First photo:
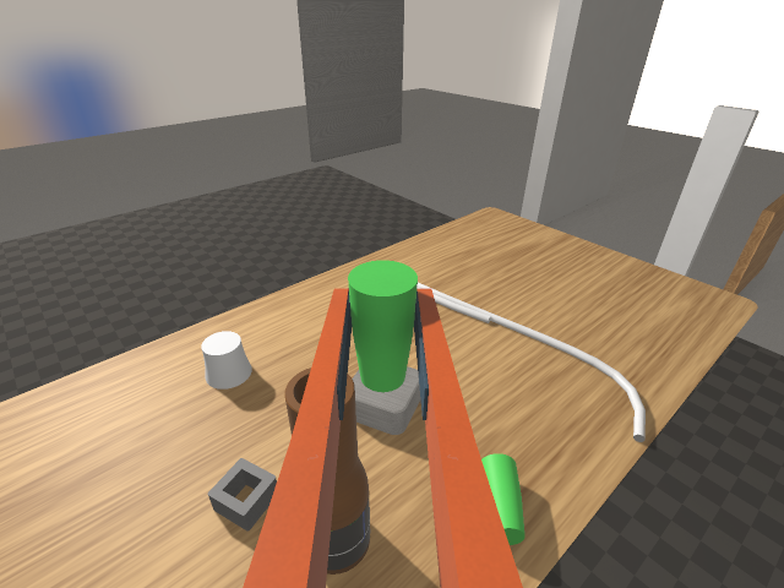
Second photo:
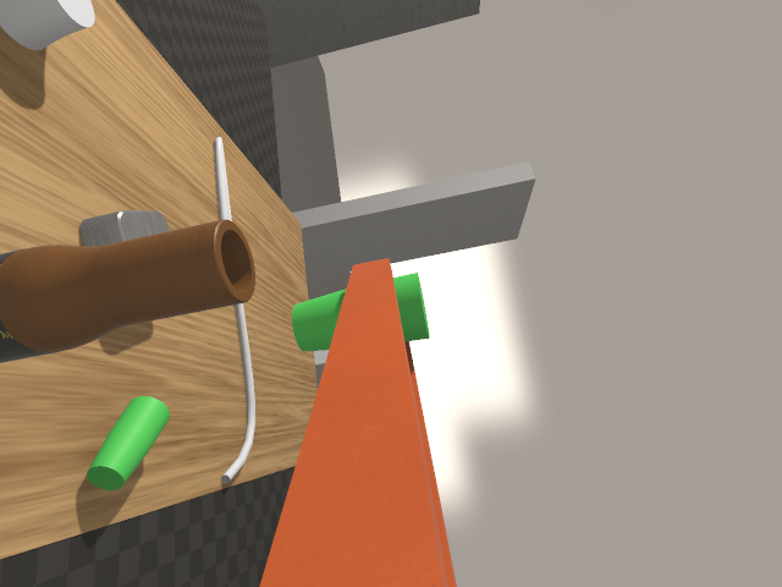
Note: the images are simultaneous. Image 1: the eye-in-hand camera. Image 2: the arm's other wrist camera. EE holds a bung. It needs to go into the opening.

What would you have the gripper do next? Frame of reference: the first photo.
Shift the bung 21.7 mm to the left and 9.5 mm away from the viewer. Then guide it straight in.

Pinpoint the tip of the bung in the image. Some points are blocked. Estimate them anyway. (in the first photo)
(382, 376)

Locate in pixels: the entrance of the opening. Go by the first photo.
(319, 388)

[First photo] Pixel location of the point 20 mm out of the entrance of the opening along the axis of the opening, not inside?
(315, 345)

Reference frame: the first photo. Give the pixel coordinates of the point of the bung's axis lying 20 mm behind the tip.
(382, 327)

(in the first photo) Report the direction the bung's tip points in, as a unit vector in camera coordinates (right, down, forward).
[0.00, 0.83, 0.55]

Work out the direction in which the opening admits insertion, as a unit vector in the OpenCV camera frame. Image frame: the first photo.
[0.00, 0.83, 0.55]

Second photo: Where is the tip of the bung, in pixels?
(300, 327)

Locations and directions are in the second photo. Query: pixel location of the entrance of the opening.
(237, 261)

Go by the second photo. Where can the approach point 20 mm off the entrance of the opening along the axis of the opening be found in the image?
(302, 247)

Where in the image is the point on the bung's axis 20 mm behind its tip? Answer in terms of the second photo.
(364, 316)

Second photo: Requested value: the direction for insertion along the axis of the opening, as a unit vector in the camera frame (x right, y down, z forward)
[-0.98, 0.18, 0.12]

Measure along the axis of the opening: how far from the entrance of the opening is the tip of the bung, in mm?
13.2 mm

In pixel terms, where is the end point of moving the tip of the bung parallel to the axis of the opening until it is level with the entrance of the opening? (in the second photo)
(259, 335)

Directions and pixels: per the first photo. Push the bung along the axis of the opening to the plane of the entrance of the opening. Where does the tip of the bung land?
(382, 404)
